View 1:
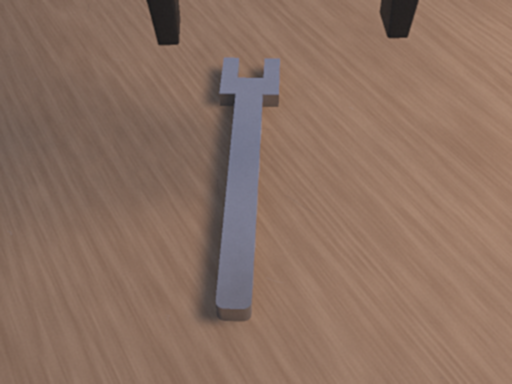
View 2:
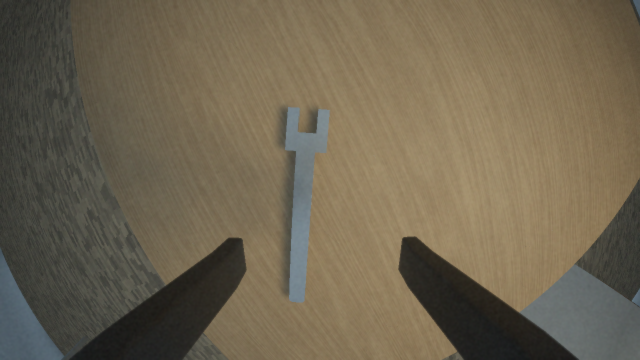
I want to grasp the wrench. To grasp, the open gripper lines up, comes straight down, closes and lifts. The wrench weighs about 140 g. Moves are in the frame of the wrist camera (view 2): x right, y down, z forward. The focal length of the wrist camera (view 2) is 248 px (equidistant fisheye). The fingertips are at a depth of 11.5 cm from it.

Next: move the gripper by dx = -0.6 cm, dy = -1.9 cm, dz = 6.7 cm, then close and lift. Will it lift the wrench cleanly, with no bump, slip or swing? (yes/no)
yes

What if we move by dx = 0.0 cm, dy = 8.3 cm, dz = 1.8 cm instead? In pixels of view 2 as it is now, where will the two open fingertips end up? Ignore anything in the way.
(264, 359) and (379, 359)

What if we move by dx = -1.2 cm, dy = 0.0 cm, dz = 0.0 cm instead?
(222, 253) and (376, 255)

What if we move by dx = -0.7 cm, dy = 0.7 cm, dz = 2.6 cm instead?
(247, 253) and (374, 253)

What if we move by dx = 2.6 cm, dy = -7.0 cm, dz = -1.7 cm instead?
(292, 101) and (463, 108)

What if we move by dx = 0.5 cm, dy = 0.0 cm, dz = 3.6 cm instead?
(269, 239) and (390, 238)

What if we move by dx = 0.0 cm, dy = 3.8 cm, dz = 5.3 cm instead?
(269, 282) and (374, 282)
